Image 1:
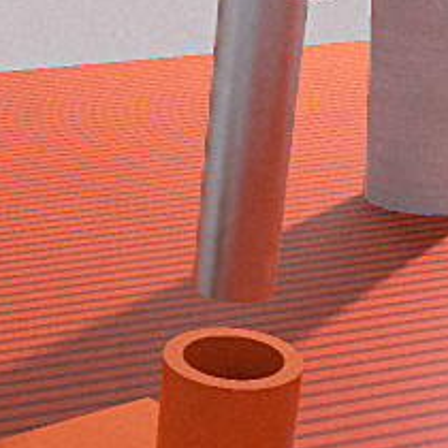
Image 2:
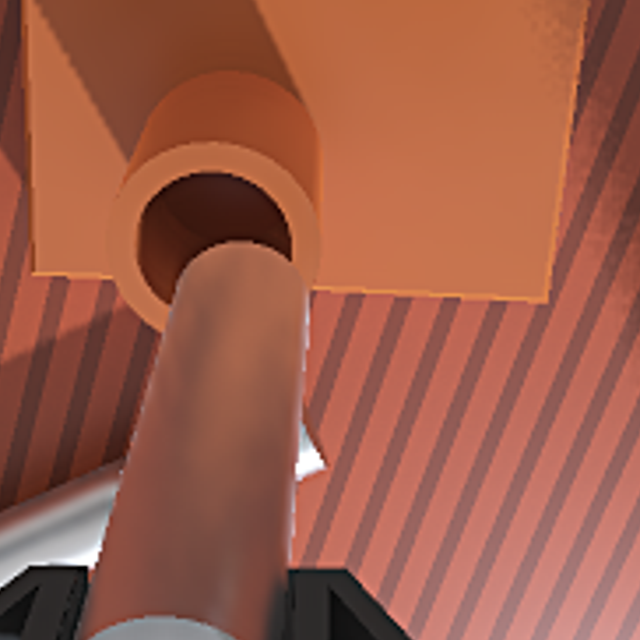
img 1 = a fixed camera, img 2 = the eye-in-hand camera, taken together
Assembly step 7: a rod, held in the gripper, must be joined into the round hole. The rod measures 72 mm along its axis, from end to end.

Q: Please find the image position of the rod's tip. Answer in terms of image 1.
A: (233, 285)

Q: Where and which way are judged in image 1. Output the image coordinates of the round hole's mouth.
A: (233, 357)

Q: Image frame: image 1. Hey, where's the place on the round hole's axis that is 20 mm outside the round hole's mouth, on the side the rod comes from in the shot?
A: (243, 259)

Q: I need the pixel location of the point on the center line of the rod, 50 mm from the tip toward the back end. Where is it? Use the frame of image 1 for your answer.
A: (261, 24)

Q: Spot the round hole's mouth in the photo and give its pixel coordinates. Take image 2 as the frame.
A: (213, 247)

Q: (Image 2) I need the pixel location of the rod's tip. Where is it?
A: (241, 305)

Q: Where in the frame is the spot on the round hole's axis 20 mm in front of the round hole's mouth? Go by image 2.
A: (199, 312)

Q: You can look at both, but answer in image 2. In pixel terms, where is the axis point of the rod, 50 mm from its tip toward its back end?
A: (199, 538)

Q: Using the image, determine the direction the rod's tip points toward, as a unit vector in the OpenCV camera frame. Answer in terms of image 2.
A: [0.06, -0.44, 0.89]

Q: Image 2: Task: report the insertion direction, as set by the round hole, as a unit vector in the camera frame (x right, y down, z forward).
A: [0.05, -0.44, 0.89]

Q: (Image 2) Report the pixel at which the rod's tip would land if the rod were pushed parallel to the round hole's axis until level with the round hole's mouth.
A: (247, 265)

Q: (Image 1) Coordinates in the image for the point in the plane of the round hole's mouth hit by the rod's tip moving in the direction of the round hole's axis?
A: (227, 346)

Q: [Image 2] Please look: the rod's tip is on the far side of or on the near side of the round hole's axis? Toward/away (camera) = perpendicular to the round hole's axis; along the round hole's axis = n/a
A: Far side

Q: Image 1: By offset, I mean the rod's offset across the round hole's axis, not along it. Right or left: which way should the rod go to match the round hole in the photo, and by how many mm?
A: Right, 1 mm

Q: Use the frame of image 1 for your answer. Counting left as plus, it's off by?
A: 1 mm
